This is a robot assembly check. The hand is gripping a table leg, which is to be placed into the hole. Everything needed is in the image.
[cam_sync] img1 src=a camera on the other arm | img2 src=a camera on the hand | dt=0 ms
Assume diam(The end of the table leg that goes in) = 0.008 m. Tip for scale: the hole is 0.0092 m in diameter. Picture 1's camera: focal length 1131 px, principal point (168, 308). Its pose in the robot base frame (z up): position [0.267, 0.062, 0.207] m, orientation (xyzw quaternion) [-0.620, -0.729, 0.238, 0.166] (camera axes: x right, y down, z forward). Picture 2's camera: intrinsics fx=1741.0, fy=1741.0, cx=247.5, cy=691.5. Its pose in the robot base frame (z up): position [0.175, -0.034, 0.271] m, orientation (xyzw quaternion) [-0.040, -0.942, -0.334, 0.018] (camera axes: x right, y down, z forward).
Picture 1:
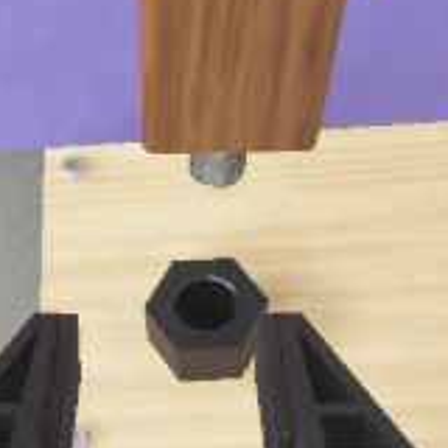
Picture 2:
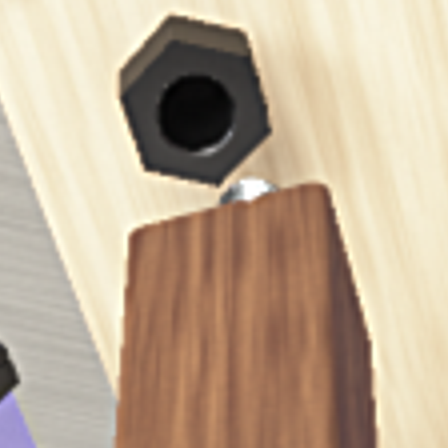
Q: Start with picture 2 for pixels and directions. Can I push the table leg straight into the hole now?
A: Not yet. Tilt the table leg's back end 4° right and 5° closer to the camera, pivoting on its leading end. Move the table leg 5.0 mm left and 1.5 mm closer to the camera. Then slide it straight in.
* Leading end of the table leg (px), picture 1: (216, 166)
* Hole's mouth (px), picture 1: (205, 302)
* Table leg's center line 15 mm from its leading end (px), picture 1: (223, 93)
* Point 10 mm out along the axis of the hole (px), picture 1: (204, 263)
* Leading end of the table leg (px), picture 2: (252, 210)
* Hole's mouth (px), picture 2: (195, 115)
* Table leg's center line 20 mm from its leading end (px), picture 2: (252, 309)
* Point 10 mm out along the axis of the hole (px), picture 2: (199, 147)
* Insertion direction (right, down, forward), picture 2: [-0.06, -0.63, 0.78]
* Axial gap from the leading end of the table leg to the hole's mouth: 25.6 mm
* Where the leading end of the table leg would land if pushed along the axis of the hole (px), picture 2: (239, 122)
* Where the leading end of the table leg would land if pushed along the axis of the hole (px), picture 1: (219, 276)

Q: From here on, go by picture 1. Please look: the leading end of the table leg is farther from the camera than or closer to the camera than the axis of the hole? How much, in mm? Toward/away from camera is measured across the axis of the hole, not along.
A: 4.7 mm farther

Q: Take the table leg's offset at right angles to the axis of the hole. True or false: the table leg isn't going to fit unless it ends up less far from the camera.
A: True
